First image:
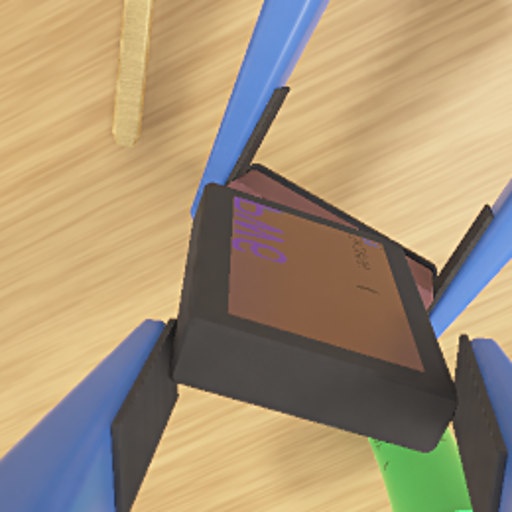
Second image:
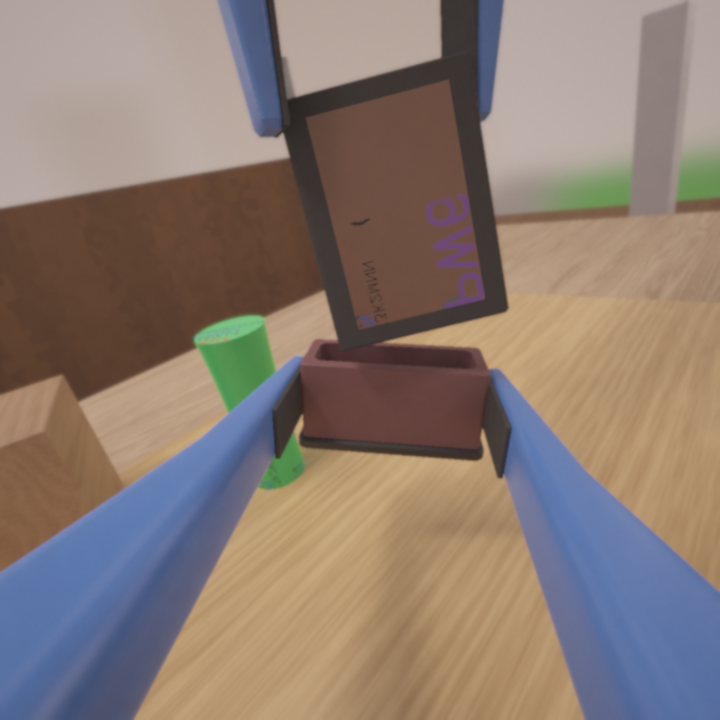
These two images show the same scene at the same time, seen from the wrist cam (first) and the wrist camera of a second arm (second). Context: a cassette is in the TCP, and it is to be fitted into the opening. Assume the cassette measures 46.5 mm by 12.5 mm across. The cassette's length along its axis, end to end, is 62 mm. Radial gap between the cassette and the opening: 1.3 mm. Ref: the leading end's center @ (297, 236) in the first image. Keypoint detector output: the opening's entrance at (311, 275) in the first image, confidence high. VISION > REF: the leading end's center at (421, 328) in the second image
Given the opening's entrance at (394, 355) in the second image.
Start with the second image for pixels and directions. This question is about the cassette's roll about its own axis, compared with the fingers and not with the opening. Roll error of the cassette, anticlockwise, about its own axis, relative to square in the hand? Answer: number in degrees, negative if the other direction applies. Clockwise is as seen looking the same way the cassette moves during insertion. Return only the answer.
-19

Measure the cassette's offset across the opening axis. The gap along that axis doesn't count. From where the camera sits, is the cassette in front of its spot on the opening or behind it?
in front
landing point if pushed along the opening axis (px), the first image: (304, 227)
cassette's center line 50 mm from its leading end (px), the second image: (381, 136)

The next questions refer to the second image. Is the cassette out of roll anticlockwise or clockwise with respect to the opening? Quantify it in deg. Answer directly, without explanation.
anticlockwise, 8°
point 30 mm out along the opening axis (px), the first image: (294, 307)

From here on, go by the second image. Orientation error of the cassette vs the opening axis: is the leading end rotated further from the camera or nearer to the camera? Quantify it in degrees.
nearer, 6°

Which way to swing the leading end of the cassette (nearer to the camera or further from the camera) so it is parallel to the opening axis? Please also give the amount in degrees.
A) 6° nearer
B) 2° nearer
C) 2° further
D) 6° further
D

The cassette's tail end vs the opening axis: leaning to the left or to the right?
left

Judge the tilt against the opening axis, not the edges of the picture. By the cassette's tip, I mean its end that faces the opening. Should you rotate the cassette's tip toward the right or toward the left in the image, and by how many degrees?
Toward the left, 16°
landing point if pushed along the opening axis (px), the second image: (418, 368)
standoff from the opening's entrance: 12.4 mm
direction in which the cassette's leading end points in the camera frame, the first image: [0.00, -0.50, 0.87]
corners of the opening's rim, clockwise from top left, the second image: (321, 342), (471, 350), (478, 369), (312, 360)

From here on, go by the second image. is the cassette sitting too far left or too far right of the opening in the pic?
too far right
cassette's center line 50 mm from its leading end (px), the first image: (311, 353)
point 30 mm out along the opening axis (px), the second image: (400, 257)
